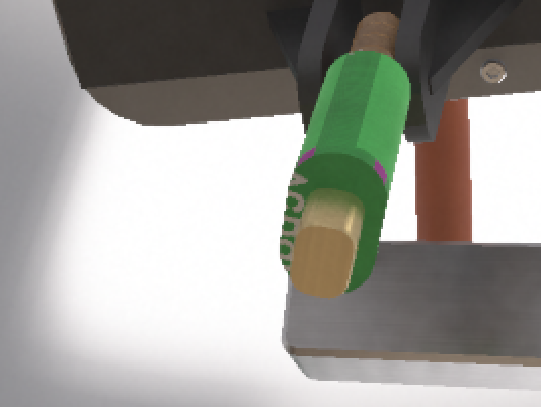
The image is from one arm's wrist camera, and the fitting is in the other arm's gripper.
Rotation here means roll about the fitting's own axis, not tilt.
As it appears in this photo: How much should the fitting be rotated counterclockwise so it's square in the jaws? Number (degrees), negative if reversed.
+19
